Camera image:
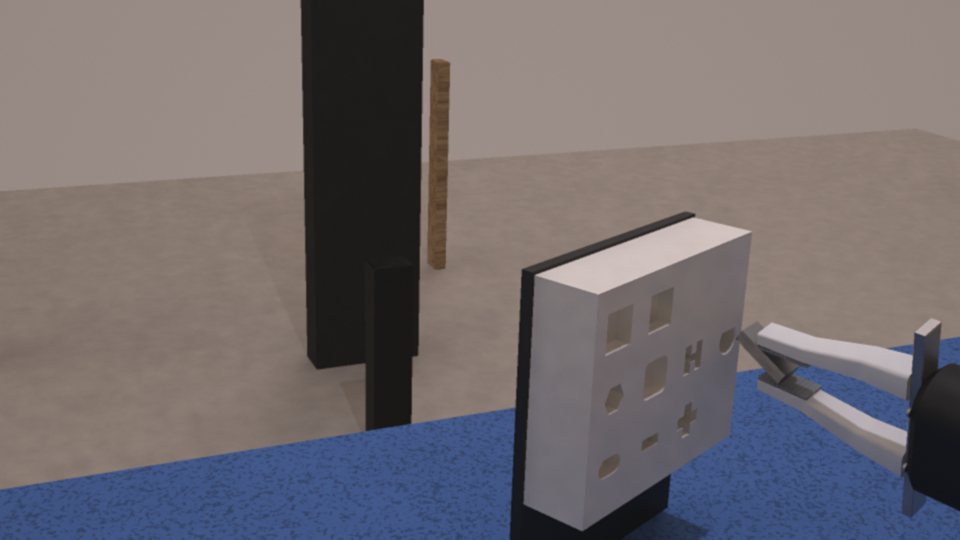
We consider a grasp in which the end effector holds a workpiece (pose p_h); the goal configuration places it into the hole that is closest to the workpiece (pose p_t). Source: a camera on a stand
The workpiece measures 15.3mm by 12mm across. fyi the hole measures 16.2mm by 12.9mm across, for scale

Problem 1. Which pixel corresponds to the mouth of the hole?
(727, 339)
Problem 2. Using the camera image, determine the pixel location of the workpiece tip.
(746, 330)
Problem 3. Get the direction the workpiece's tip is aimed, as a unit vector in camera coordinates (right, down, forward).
[-0.60, -0.70, 0.38]
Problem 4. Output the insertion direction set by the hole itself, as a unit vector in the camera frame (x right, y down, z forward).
[-0.75, -0.23, 0.61]
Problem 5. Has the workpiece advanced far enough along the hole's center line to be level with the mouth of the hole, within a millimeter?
no
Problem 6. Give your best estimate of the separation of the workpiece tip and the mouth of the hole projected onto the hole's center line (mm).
9.1 mm
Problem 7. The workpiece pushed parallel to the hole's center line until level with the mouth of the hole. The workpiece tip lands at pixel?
(731, 325)
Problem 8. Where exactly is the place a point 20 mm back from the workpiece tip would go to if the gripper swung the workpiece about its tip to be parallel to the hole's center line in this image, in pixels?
(780, 340)
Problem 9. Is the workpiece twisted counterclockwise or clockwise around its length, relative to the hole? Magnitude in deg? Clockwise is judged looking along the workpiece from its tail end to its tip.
counterclockwise, 15 degrees
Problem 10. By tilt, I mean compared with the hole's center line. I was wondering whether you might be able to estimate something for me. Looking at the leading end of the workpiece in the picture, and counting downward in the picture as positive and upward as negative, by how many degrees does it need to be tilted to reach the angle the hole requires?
+30°
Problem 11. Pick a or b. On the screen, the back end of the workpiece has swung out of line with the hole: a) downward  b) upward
a
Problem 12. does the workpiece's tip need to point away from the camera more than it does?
yes
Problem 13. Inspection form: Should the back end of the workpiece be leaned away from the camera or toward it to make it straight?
The back end should be leaned 12° toward the camera.
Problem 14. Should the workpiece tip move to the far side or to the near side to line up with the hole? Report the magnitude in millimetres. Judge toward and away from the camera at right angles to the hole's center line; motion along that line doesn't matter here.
0.0 mm
